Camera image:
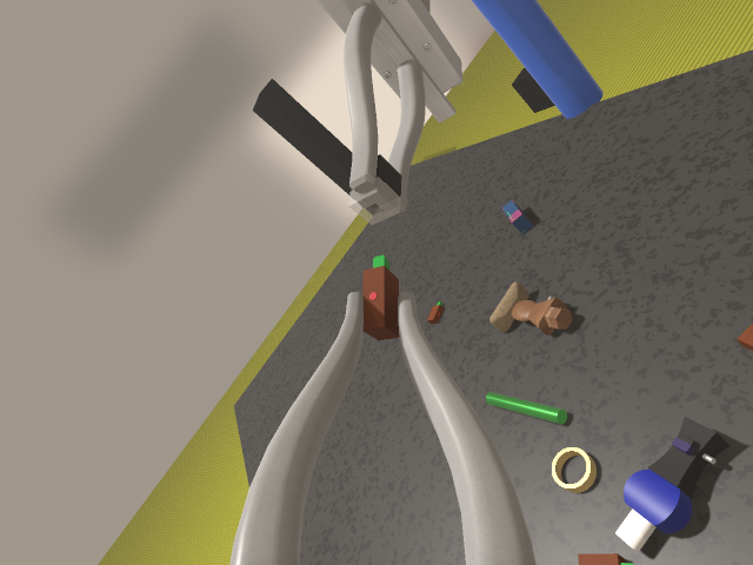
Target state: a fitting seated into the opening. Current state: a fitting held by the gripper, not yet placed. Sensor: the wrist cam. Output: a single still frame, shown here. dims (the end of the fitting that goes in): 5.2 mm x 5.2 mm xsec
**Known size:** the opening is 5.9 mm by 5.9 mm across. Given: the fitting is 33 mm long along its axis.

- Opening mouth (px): (374,209)
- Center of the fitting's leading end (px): (381,257)
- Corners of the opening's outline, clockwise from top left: (365,208), (375,203), (383,210), (373,215)
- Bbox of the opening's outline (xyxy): [365, 203, 383, 215]
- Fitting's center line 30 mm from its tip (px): (381,325)
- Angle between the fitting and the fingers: 37°
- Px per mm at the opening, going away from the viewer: 1.4
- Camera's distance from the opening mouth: 20.1 cm
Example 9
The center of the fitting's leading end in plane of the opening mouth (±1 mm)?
No
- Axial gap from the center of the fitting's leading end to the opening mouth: 28.4 mm
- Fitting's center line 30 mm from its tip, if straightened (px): (377,322)
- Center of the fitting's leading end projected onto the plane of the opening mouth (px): (384,205)
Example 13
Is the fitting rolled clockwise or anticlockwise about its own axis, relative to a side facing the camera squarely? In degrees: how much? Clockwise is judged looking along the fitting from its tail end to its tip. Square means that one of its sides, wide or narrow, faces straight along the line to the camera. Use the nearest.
Can't tell exactly from this view: probably between 5° clockwise and 32° anticlockwise. A closer look or another angle would help.
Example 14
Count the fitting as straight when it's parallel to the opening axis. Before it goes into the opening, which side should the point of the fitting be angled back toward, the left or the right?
It should be angled back toward the right.
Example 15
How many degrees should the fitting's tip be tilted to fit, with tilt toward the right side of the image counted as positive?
3°
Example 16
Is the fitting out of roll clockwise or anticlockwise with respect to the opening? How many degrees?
Can't tell exactly from this view: probably between 23° clockwise and 14° anticlockwise. I'd look again from closer, or from another side.
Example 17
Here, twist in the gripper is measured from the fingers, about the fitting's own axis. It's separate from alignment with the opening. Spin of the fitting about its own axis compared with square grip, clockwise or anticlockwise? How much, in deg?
Hard to tell from this view: somewhere between 2° anticlockwise and 39° anticlockwise. I'd look again from closer, or from another side.
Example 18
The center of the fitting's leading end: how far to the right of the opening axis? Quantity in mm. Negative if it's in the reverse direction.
4.5
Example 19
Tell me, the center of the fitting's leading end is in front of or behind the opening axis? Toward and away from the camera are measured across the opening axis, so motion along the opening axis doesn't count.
In front
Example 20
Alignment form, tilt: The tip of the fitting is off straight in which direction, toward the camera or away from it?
The tip is off straight by 5° toward the camera.
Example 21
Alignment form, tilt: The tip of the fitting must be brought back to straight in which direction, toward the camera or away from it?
The tip must be brought back 5° away from the camera.
